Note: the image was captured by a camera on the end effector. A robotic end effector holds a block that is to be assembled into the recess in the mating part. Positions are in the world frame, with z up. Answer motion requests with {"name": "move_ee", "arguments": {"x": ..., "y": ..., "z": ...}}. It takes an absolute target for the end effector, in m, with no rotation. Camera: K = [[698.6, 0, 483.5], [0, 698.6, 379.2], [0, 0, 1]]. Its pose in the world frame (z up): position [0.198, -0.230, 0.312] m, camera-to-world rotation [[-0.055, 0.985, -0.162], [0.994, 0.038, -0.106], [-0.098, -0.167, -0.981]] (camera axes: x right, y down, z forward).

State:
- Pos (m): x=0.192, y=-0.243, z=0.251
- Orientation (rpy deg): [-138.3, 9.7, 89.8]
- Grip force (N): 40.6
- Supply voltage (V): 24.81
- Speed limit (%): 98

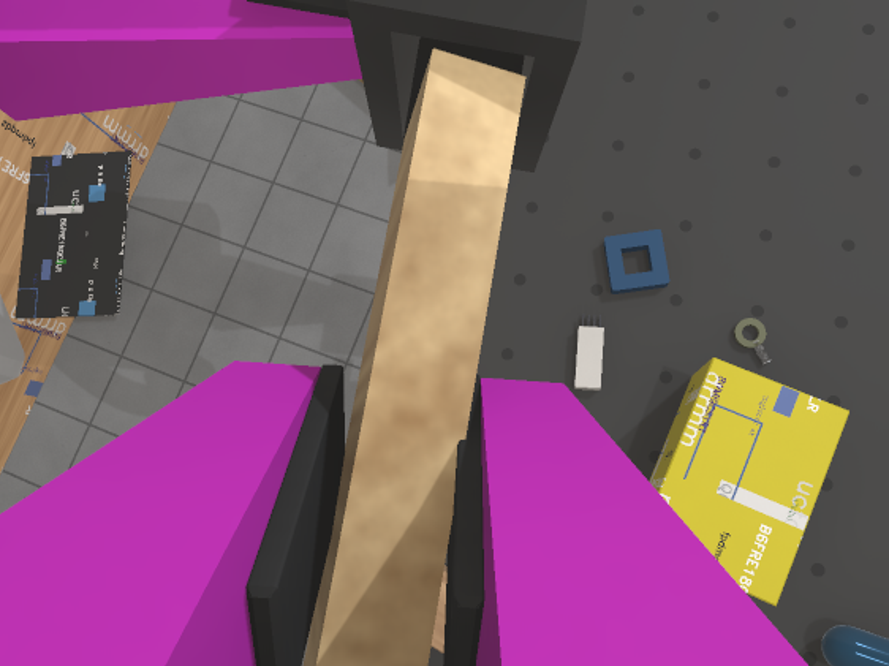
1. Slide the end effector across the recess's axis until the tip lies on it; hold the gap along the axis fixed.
{"name": "move_ee", "arguments": {"x": 0.192, "y": -0.243, "z": 0.249}}
